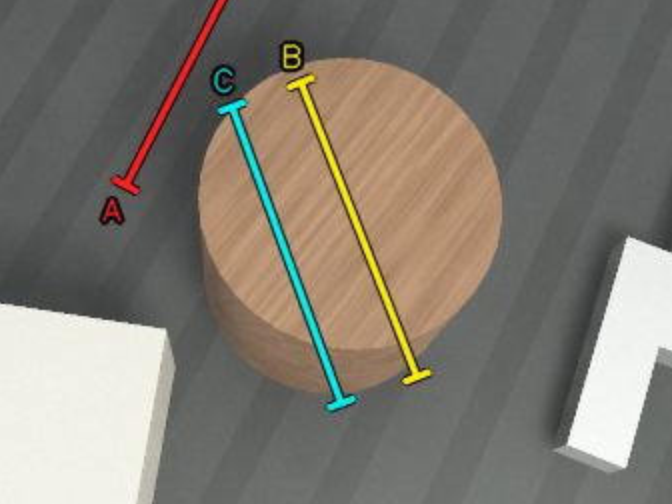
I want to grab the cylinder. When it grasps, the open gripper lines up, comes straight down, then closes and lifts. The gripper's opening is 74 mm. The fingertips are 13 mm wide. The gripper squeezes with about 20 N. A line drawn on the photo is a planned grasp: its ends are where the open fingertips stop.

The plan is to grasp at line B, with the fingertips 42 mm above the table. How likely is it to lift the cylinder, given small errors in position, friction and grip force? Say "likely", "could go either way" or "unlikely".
likely
